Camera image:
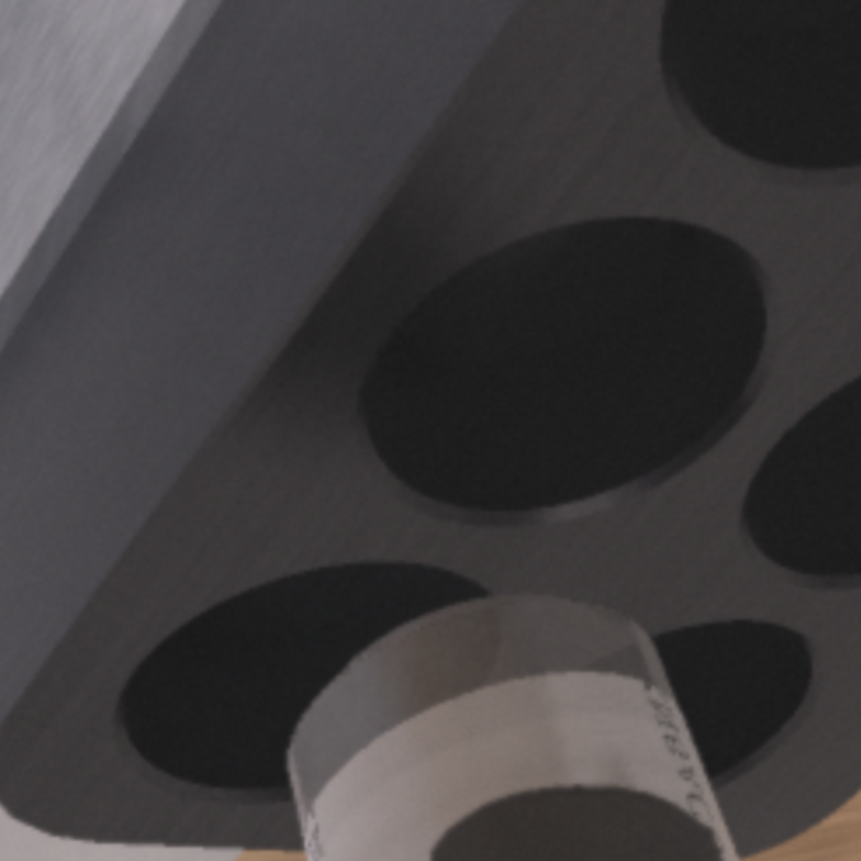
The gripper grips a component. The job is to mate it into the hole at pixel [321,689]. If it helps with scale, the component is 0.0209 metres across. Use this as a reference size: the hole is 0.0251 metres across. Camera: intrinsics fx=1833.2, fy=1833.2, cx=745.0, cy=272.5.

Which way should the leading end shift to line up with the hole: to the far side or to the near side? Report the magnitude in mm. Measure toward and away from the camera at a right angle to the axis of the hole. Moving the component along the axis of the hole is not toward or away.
Far side, 17.3 mm

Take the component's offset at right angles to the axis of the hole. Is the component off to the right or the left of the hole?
It's off to the right.

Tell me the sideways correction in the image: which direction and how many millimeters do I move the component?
Left, 8.5 mm

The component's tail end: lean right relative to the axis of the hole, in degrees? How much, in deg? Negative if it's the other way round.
0

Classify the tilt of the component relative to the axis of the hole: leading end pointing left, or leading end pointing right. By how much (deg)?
0°

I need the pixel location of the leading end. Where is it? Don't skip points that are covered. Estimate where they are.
[469, 689]

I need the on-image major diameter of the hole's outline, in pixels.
390 px

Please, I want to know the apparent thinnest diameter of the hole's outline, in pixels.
207 px

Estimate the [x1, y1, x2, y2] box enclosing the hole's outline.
[125, 569, 503, 798]

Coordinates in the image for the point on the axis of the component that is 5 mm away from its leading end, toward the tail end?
[492, 765]

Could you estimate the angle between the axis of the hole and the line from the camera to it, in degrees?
57°

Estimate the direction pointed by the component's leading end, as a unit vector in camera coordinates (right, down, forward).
[-0.35, -0.68, 0.65]

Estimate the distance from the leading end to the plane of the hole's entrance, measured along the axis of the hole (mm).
14.2 mm

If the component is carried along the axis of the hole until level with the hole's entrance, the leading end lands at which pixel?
[411, 497]
